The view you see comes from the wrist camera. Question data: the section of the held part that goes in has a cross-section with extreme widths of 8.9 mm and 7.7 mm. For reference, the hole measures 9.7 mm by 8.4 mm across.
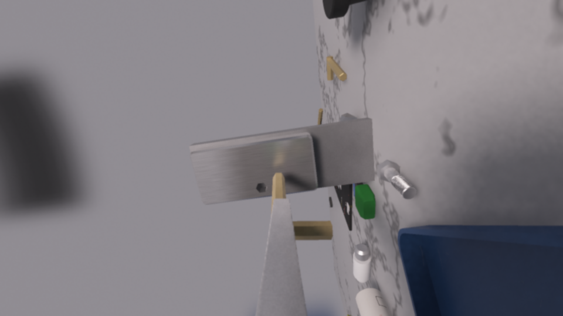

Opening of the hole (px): (261, 187)
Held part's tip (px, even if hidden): (278, 177)
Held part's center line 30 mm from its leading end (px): (278, 194)
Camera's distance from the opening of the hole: 19.7 cm
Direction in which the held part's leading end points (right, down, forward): [-0.02, -0.28, 0.96]
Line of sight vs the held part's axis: 21°
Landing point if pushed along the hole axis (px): (279, 172)
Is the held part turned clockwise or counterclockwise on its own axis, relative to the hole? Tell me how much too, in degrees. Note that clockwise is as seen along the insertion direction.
Clockwise, 9°
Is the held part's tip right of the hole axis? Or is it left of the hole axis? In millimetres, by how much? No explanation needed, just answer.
Right, 12 mm
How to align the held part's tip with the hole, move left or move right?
Left
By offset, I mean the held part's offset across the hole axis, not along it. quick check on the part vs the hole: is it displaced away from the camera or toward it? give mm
toward the camera, 15 mm
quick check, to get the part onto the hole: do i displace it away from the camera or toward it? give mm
away from the camera, 15 mm
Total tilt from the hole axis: 2°
